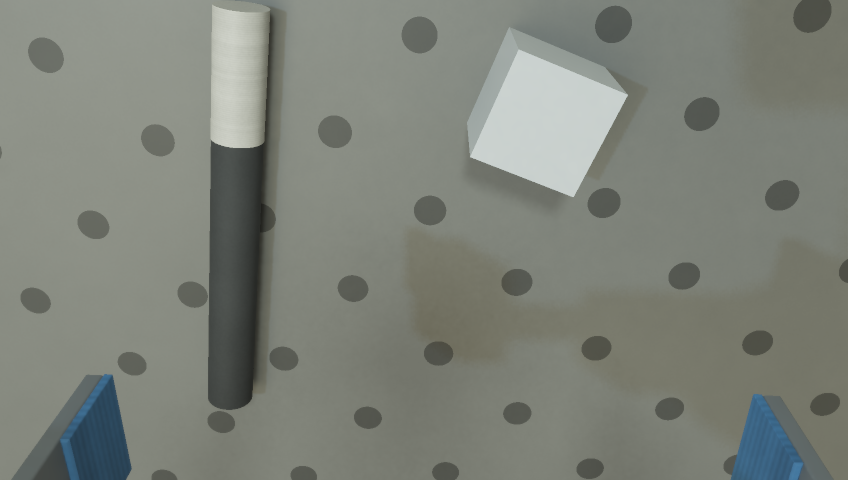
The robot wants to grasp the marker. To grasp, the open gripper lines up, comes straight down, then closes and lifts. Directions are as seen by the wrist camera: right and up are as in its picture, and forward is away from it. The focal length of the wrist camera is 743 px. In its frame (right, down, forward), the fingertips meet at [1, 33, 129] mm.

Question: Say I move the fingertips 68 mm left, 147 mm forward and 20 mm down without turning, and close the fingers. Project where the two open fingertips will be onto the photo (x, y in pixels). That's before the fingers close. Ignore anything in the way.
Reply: [101, 380] and [387, 389]

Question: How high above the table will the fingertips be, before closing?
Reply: 5 mm

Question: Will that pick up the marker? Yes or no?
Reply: Yes
